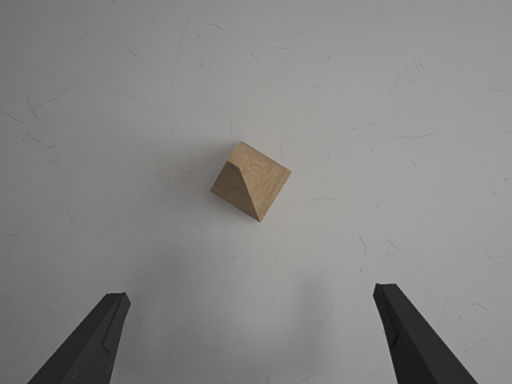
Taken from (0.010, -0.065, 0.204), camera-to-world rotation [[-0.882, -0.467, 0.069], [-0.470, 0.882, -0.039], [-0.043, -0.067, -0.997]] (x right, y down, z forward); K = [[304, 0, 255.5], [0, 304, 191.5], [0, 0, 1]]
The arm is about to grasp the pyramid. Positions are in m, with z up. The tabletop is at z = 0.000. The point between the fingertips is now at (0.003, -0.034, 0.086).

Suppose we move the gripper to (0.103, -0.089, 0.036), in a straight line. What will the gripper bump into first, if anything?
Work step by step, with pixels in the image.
Path of the gripper's tip: (249, 293) to (147, 99)
Height above the table: 0.086 m to 0.036 m
After 0.079 m, a finger hits the pyramid at (270, 163).
Answer: The pyramid
